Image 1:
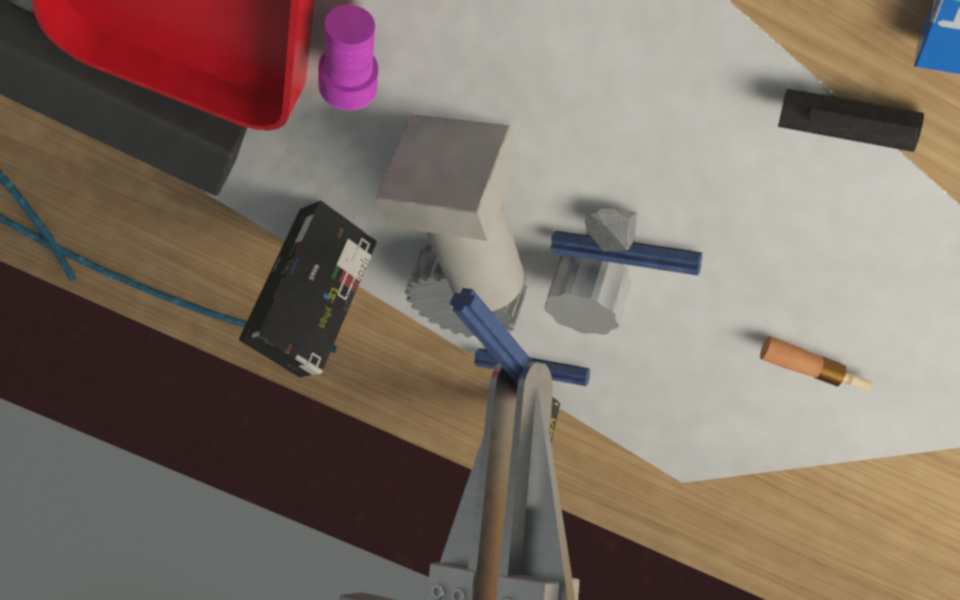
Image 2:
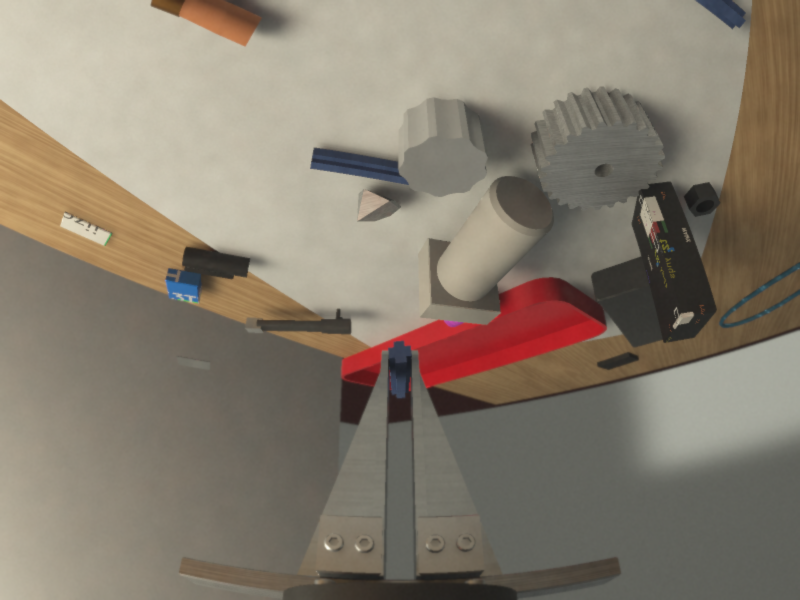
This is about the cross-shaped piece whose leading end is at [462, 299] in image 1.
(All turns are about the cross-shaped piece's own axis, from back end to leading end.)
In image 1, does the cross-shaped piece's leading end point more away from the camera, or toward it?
toward
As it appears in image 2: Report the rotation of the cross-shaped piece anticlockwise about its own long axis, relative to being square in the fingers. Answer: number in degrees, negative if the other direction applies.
6
